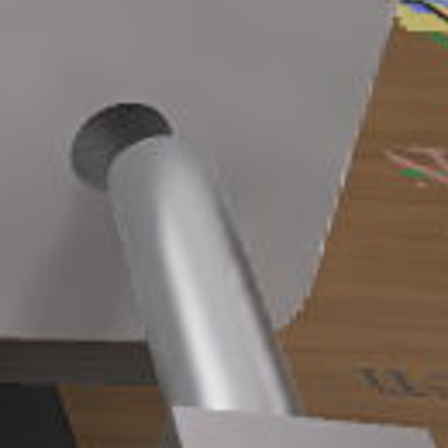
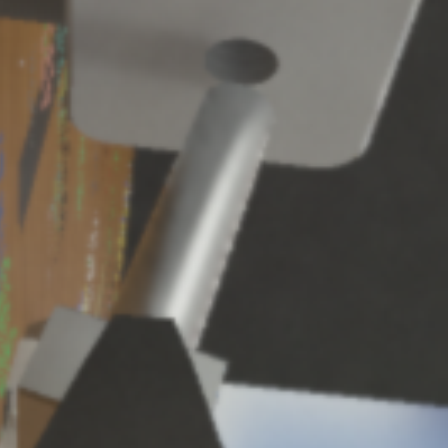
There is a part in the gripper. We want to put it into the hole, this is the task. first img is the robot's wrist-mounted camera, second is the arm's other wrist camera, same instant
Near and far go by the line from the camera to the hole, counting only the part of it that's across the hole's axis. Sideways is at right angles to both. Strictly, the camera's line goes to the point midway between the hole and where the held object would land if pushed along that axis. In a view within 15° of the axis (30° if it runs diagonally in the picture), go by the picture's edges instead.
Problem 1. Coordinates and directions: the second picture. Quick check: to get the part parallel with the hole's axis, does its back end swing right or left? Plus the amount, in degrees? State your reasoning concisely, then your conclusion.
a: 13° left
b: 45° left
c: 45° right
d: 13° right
Tip at [238, 110]
30 mm back along its center line: [165, 298]
If it were straight, that would be at [222, 327]
The difference has a component of 58.2 px left
At about 8.9 px/mm, that's 58.2 / 8.9 = 6.5 mm
Its back end leans asin(6.5 / 30) = 13° that way, so its tip points right
=> d
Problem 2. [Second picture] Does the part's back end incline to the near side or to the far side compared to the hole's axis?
Near side
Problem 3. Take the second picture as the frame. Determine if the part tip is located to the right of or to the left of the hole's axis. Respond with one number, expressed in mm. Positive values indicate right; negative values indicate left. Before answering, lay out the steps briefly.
Tip at [238, 110], hole at [241, 62]
Gap along the axis ≈ 7.0 mm
Pushed straight in, it lands at [241, 69]
Its miss has a component of 0.9 px right
Scale that way ≈ 7.23 px/mm
Offset = 0.9 / 7.23 = 0.1 mm
=> +0.1
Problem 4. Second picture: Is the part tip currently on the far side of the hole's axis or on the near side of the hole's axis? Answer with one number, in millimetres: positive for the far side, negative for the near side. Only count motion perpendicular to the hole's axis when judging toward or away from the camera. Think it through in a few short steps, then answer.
The second picture: tip at [238, 110], hole at [241, 62]
The first picture: tip at [160, 175], hole at [121, 148]
Let g be the gap along the axis, d the offset away from the second picture's camera, and s the offset to the right in the second picture
s ≈ 0.1 mm
In the second picture it looks 6.4 mm out along the axis: 0.79 g + 0.62 d = 6.4
In the first picture it looks 1.2 mm across the axis (right is positive): 0.77 d + 0.64 s = 1.2
Solving: g = 6.9 mm, d = 1.5 mm
=> +1.5
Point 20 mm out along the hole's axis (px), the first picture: [196, 238]
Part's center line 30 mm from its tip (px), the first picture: [229, 397]
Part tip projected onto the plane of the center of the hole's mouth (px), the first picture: [135, 147]
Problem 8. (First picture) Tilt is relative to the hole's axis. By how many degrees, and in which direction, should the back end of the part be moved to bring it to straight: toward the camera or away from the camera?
5°, toward the camera
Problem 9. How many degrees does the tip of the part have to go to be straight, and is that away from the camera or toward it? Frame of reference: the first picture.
5°, away from the camera
